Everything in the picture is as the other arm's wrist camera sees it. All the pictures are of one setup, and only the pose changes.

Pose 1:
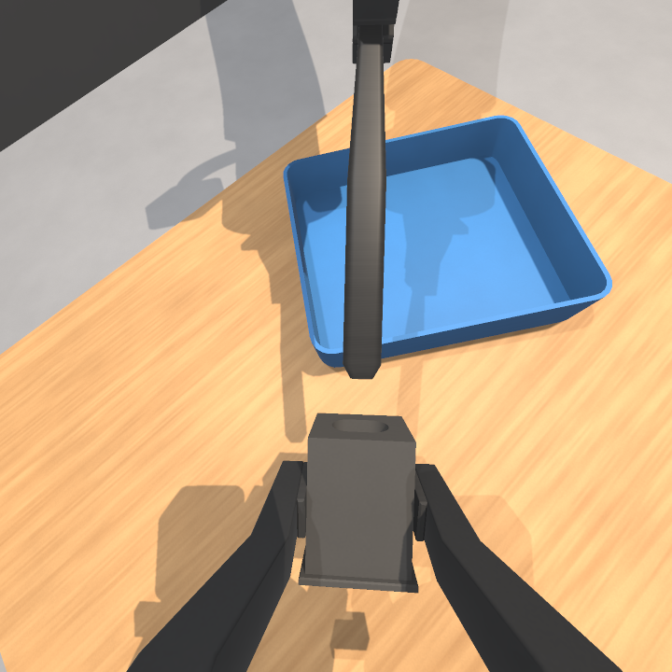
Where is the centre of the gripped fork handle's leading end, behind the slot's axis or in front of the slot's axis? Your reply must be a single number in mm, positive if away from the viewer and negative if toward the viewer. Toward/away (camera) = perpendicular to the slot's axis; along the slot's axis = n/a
0.0
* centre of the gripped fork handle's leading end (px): (361, 378)
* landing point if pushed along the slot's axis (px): (360, 425)
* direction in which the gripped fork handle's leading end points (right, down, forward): [-0.02, 1.00, 0.04]

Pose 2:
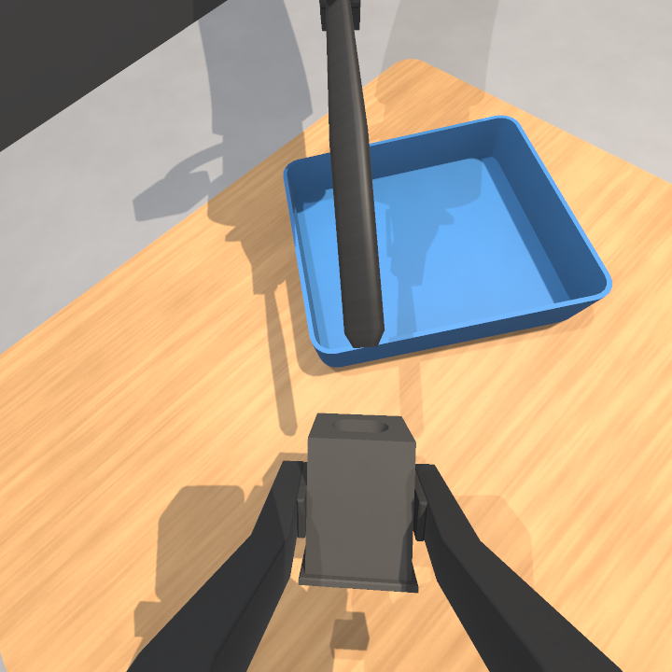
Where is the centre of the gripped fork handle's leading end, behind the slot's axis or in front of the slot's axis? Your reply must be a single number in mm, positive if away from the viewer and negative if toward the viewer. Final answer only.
-8.6
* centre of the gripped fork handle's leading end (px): (365, 347)
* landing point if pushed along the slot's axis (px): (362, 436)
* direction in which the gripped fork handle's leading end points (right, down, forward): [0.08, 1.00, -0.03]

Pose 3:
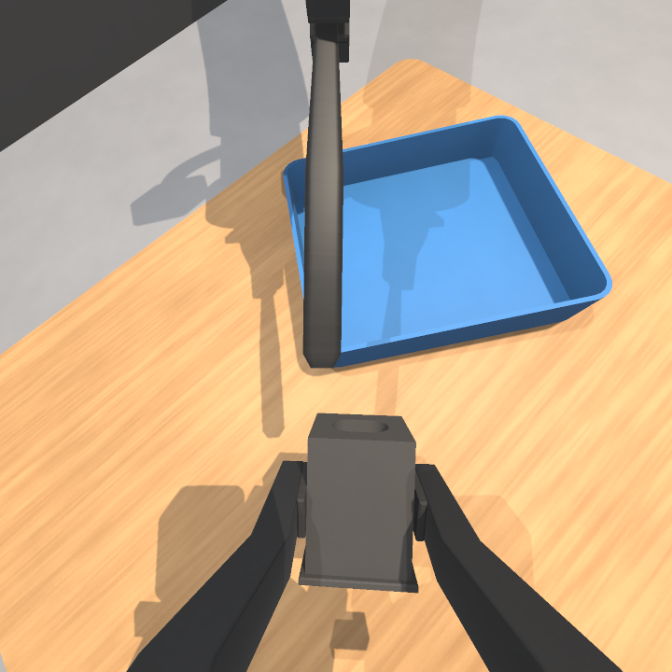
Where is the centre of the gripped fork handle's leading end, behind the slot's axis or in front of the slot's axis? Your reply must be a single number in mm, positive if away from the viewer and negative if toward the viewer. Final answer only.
-0.3
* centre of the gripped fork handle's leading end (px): (321, 367)
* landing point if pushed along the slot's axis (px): (320, 424)
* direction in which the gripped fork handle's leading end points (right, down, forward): [-0.01, 1.00, 0.01]

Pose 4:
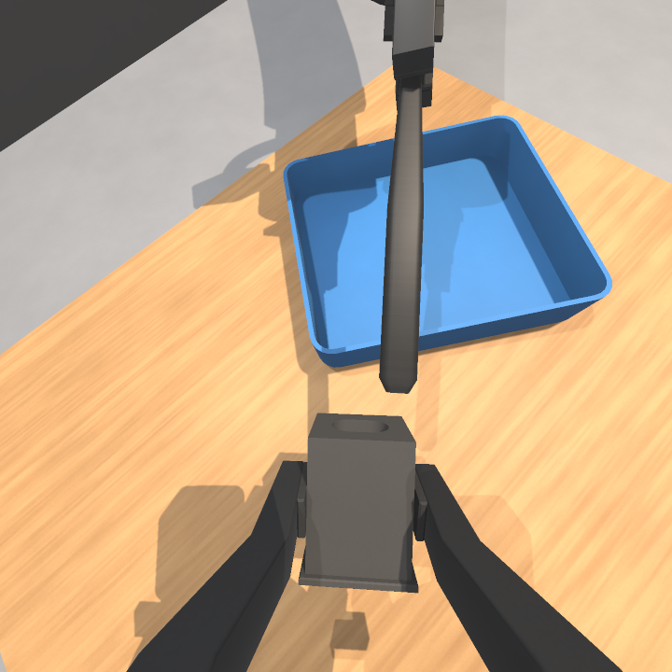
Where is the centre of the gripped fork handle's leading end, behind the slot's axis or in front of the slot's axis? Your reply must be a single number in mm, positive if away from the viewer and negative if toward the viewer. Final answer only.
2.3
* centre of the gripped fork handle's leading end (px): (397, 392)
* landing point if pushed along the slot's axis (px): (396, 425)
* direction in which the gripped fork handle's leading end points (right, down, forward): [-0.06, 1.00, -0.07]

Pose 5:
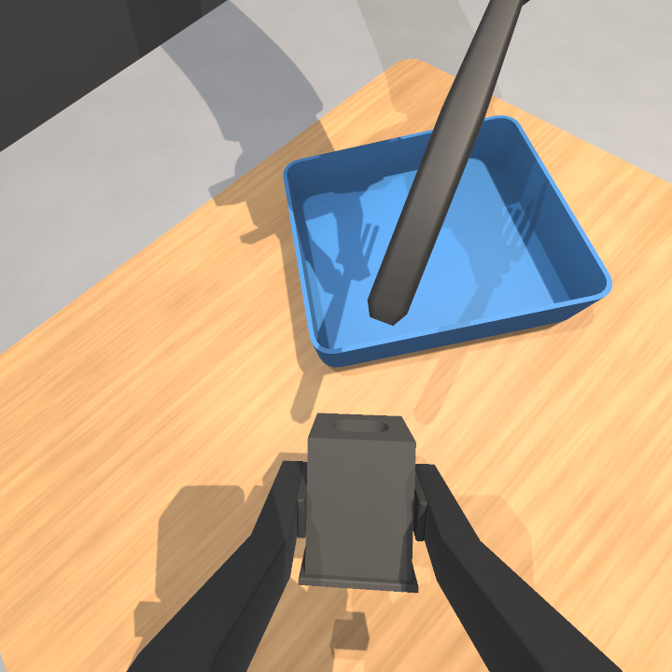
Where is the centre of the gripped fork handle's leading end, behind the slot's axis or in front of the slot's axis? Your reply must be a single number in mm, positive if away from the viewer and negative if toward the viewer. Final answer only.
-6.4
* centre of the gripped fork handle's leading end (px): (381, 321)
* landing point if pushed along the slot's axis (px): (378, 434)
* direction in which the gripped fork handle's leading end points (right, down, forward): [-0.36, 0.93, 0.05]
